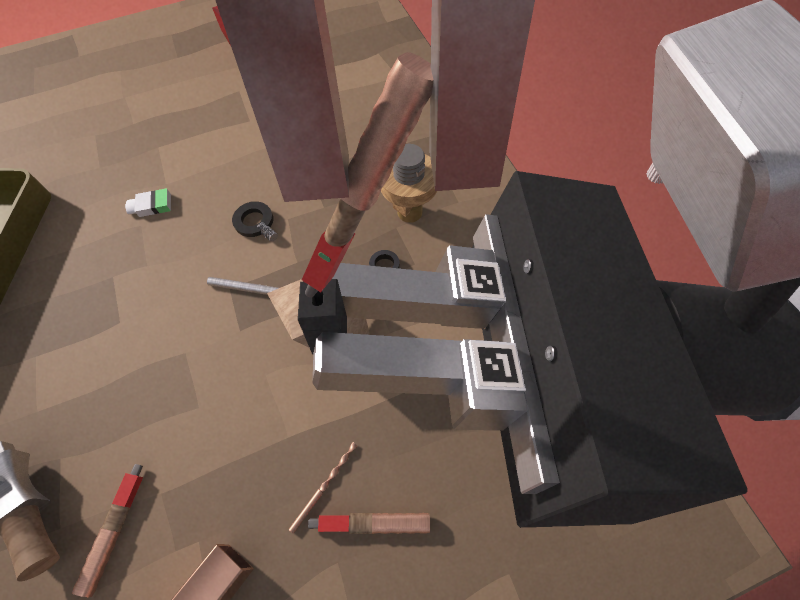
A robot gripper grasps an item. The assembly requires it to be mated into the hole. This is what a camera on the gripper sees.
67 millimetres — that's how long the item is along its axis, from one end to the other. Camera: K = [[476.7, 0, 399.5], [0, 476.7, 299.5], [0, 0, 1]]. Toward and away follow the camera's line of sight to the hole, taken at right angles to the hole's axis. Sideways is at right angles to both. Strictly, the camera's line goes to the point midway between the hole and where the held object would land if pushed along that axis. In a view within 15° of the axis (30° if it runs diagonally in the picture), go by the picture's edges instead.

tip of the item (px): (311, 292)
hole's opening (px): (317, 298)
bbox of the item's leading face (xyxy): [305, 286, 317, 297]
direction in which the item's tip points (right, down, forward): [-0.43, 0.62, 0.66]
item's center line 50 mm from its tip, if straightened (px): (260, 145)
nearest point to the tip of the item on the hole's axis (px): (311, 277)
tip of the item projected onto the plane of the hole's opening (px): (318, 311)
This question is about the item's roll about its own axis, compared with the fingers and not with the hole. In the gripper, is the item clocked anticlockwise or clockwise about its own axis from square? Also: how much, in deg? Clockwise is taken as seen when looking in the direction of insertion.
clockwise, 25 deg
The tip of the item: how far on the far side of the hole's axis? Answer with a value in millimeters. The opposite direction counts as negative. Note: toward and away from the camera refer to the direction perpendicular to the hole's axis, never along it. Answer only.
-5
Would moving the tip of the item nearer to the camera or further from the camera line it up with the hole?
further
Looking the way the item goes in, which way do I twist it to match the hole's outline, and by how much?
Counterclockwise, 27°
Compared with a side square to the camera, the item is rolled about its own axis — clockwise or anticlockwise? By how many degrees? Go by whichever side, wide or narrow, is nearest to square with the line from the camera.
clockwise, 10 deg
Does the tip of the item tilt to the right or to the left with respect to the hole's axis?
left
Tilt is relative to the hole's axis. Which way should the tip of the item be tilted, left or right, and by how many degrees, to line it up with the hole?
Right, 29 degrees
